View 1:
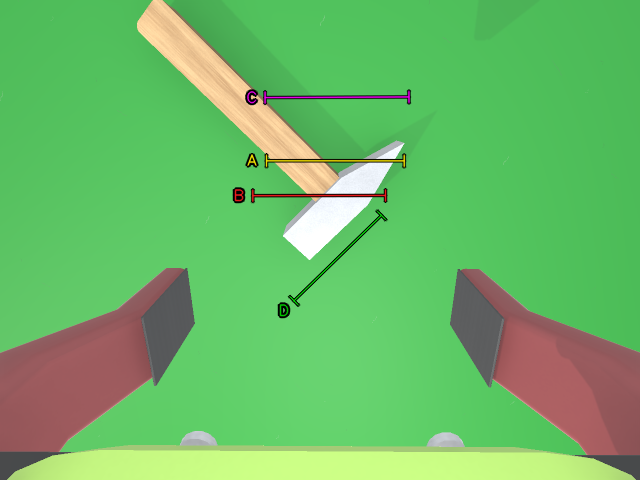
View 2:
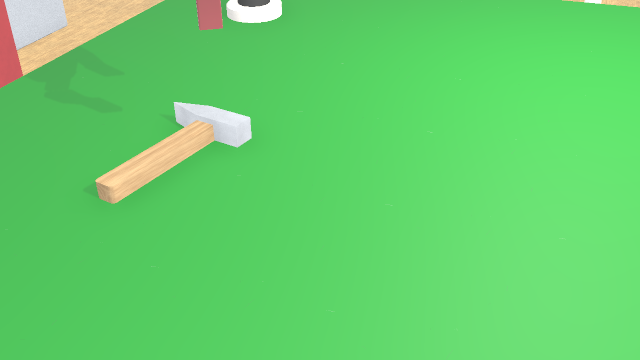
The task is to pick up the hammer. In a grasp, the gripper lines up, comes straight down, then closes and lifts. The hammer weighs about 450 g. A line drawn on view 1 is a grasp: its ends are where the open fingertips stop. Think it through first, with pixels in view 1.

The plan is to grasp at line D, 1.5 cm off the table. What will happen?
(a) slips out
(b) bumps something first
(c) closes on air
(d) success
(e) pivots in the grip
Open fingertips: (293, 300) and (381, 215)
Way in: clear.
Between the pads: nothing. They close 0.4 cm to the side of it.
Answer: c
